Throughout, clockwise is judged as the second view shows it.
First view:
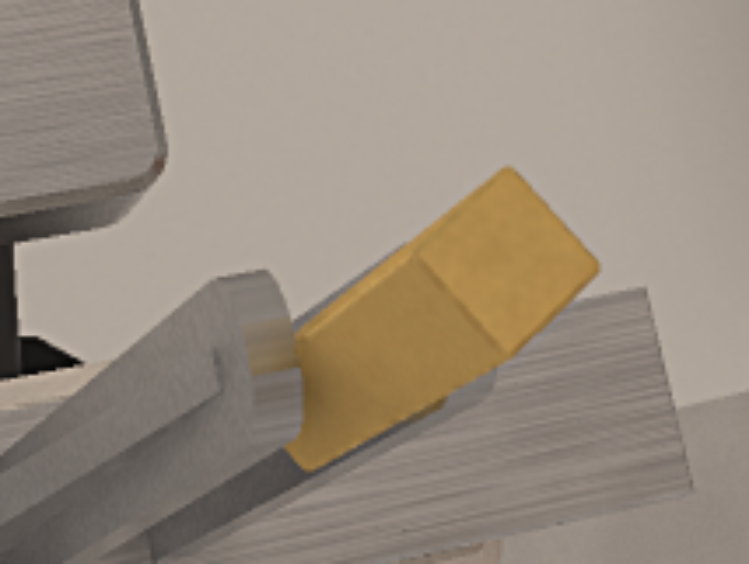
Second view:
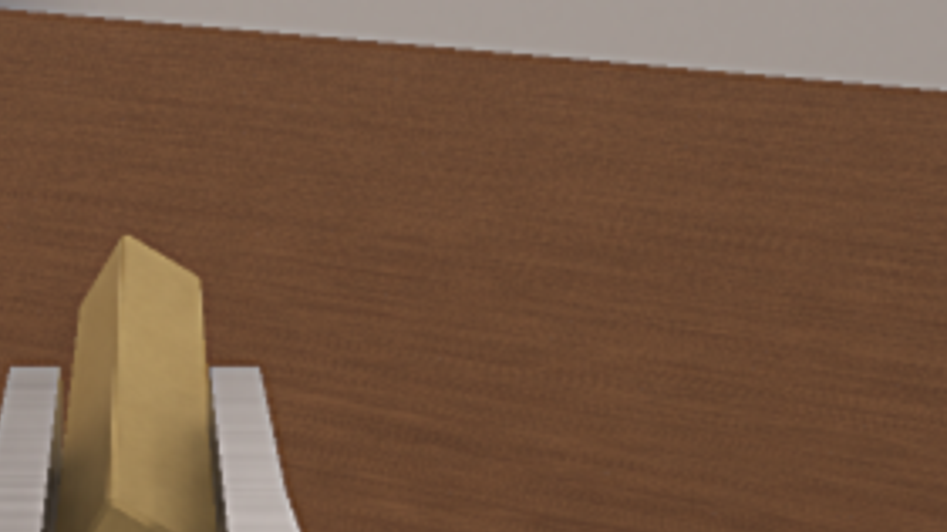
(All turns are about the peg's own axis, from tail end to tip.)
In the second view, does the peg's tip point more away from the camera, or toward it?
away
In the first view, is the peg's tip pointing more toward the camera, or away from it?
toward
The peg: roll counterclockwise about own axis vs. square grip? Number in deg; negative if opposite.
-31
